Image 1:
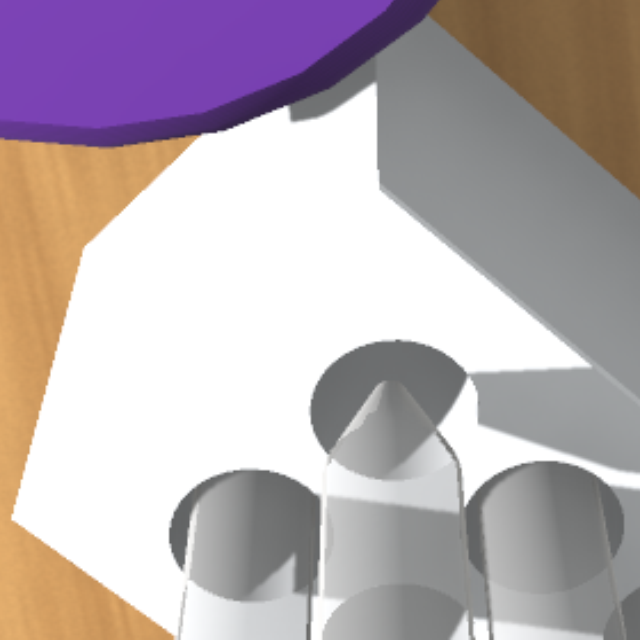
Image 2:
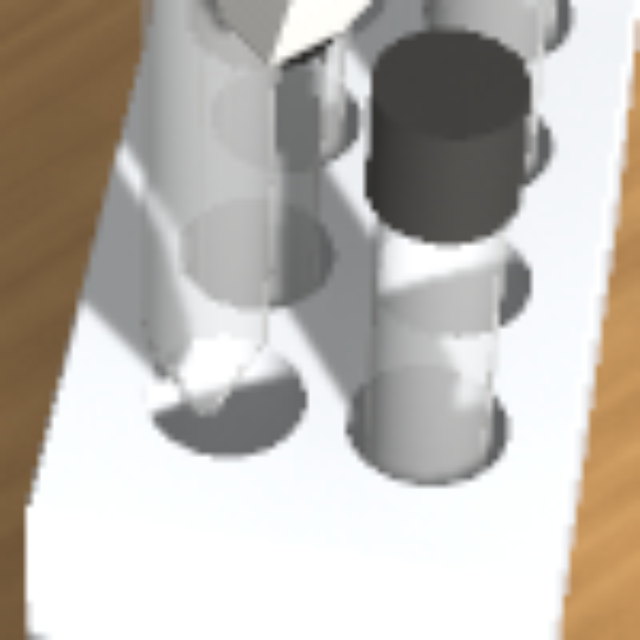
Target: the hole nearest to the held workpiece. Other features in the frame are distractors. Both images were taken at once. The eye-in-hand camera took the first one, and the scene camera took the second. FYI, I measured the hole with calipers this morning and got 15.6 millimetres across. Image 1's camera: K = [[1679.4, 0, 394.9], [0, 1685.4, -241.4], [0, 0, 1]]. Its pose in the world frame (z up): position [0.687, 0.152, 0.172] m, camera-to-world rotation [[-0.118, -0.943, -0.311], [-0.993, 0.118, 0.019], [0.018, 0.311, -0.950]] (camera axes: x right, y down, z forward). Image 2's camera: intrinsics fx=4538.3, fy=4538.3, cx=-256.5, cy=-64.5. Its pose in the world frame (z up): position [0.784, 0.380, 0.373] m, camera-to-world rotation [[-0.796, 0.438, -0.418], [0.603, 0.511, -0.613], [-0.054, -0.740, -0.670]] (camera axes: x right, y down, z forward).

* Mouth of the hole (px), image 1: (394, 411)
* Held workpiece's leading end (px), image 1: (390, 393)
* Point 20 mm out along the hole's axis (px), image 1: (398, 580)
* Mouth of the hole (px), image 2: (225, 396)
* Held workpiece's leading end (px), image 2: (203, 403)
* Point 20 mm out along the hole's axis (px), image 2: (229, 253)
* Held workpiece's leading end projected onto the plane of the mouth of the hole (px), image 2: (203, 411)
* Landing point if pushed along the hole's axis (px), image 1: (390, 385)
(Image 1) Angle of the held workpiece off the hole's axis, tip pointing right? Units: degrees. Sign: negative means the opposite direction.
0
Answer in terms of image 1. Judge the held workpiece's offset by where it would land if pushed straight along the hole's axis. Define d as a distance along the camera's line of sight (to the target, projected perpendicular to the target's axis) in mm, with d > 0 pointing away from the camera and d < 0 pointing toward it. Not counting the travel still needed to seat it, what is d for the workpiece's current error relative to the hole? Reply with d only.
-3
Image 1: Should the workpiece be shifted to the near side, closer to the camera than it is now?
No
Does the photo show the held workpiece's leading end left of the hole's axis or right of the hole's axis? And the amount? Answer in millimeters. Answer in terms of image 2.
Left, 2 mm
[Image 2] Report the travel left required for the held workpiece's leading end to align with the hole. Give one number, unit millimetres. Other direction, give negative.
-2
